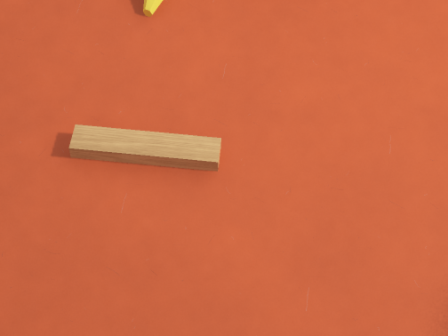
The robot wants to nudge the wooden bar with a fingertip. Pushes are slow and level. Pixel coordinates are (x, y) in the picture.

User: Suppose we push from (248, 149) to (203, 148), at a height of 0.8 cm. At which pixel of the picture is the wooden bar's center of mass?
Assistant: (146, 147)

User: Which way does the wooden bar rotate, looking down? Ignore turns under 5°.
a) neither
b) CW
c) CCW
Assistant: a
